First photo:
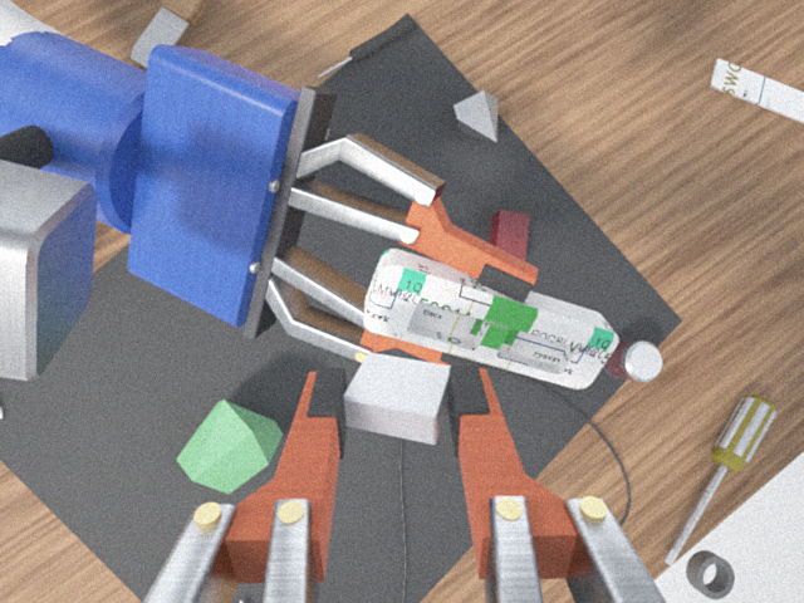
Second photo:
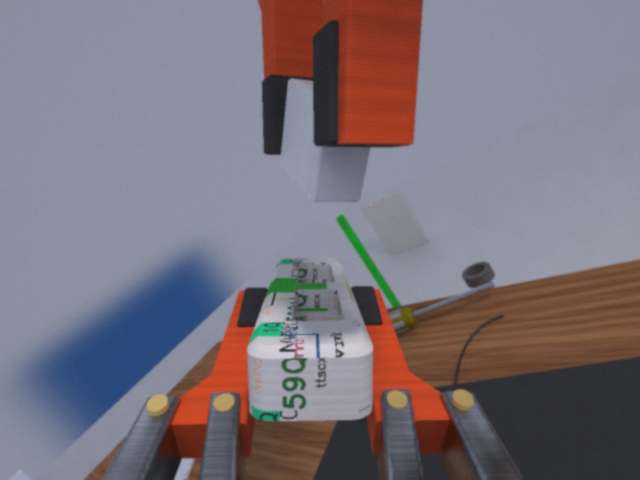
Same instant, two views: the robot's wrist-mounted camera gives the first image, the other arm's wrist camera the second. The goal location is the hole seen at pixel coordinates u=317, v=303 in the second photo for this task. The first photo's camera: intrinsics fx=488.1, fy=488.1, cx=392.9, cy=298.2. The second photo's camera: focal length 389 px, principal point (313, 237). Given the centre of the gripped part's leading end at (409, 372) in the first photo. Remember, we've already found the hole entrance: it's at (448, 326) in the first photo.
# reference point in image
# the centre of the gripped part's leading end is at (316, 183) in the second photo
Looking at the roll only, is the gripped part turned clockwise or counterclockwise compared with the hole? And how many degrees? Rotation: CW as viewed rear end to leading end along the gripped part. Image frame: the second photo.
20 degrees counterclockwise
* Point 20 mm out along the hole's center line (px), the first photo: (455, 360)
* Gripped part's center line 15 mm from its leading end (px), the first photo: (394, 408)
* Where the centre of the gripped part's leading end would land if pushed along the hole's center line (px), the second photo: (317, 325)
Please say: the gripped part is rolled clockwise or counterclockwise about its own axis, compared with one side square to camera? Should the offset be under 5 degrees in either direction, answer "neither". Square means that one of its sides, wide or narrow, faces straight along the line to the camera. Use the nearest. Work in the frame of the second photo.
Counterclockwise
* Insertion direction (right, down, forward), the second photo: [0.01, 0.99, 0.16]
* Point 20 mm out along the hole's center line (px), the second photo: (316, 231)
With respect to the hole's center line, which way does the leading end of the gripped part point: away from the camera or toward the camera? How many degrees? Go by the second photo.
17 degrees away
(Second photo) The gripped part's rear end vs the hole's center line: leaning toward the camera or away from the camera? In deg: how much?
17 degrees toward
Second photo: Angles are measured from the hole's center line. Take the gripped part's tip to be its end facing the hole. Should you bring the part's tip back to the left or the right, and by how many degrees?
The right, 8°
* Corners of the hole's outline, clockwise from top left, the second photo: (295, 289), (337, 289), (345, 320), (291, 321)
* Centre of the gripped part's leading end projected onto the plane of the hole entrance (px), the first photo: (405, 313)
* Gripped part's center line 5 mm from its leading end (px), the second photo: (319, 160)
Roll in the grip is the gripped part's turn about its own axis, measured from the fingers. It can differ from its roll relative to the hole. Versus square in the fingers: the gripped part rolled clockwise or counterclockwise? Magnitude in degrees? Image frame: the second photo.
0 degrees
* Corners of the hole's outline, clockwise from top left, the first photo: (418, 300), (491, 322), (476, 351), (405, 331)
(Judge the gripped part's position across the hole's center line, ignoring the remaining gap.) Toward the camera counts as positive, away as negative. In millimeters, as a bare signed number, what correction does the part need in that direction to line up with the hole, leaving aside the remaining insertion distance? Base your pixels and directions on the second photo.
-16.1
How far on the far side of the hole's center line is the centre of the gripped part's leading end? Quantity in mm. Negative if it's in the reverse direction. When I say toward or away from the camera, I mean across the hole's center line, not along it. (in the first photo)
-8.0
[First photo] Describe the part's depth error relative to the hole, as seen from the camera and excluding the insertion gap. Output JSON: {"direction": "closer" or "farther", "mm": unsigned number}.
{"direction": "closer", "mm": 8.0}
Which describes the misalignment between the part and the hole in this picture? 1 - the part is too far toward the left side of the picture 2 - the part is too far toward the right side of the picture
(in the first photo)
1
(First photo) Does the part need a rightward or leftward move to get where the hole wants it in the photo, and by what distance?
Rightward, 14.0 mm
